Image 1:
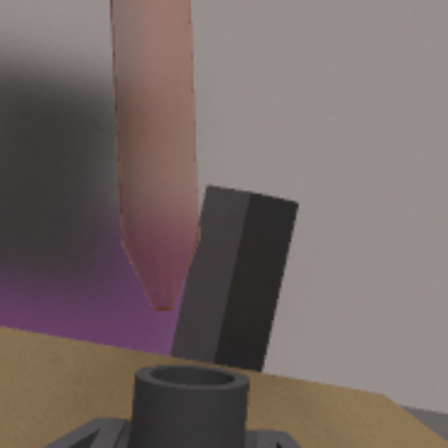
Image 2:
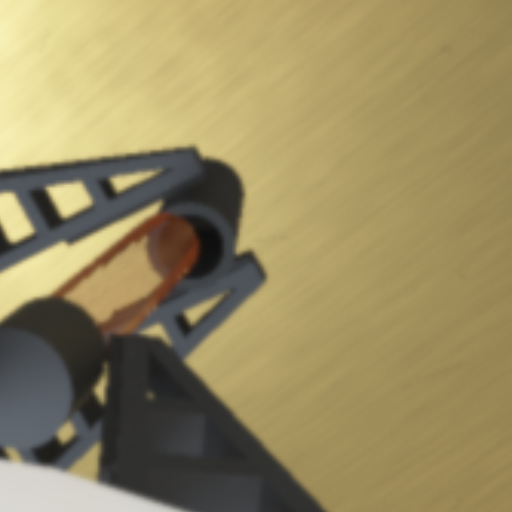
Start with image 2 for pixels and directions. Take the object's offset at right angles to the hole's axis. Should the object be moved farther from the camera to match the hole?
Yes
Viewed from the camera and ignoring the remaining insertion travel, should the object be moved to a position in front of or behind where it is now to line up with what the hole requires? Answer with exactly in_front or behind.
behind
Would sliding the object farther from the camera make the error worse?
No
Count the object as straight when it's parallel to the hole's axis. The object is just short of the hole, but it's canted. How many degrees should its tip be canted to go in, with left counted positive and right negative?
+8°
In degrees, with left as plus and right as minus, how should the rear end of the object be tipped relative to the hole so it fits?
-8°
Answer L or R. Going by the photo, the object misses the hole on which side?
L
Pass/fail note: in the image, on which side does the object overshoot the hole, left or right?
Left
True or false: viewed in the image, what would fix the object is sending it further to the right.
True
